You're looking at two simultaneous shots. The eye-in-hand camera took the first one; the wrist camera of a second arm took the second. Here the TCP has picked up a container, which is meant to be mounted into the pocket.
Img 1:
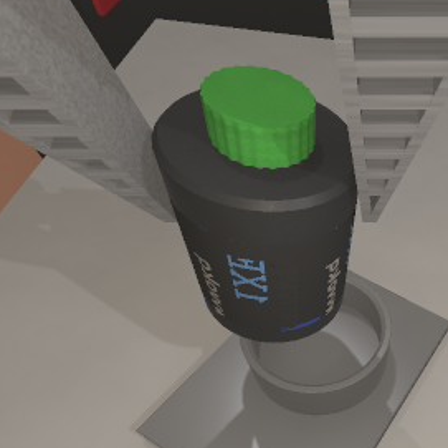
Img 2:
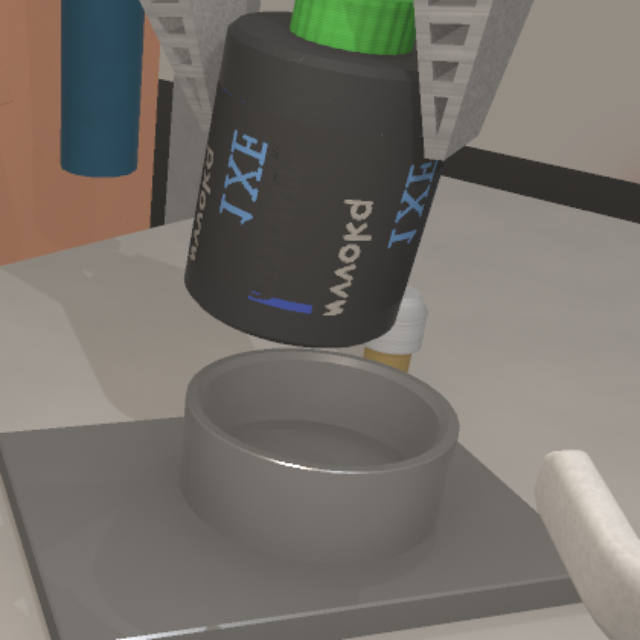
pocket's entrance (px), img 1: (317, 324)
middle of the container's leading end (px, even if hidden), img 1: (276, 288)
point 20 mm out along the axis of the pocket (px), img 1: (313, 300)
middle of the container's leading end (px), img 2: (288, 299)
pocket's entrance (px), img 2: (320, 402)
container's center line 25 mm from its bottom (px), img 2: (307, 218)
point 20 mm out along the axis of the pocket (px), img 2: (330, 340)
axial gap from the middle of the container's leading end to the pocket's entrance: 27.3 mm
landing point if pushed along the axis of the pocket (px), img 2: (277, 383)
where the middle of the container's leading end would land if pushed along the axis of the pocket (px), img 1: (285, 321)
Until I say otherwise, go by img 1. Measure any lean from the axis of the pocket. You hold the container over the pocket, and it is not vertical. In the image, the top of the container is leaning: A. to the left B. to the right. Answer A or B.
B
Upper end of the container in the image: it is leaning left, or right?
right
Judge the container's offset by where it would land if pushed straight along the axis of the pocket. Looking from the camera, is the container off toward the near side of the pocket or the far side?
Far side
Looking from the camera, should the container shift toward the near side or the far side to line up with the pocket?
Near side
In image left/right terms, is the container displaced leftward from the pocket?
Yes
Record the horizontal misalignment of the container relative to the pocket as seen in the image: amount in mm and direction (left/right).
15.7 mm left
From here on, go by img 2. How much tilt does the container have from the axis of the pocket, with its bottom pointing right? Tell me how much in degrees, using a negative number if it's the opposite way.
-5.5
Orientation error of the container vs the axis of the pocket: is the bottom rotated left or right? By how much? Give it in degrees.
left, 5.5°
